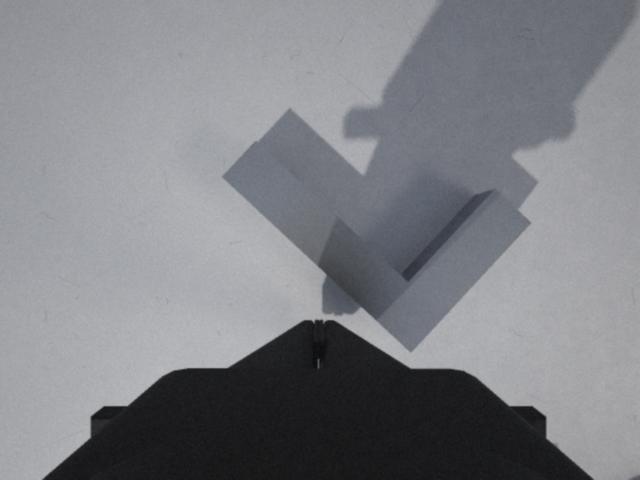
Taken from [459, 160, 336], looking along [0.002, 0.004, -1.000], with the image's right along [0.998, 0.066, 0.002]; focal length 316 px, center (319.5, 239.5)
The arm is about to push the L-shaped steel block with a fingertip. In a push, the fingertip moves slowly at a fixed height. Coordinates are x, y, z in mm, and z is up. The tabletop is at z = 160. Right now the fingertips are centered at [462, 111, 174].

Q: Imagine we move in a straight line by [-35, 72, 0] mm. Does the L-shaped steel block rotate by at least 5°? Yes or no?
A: Yes
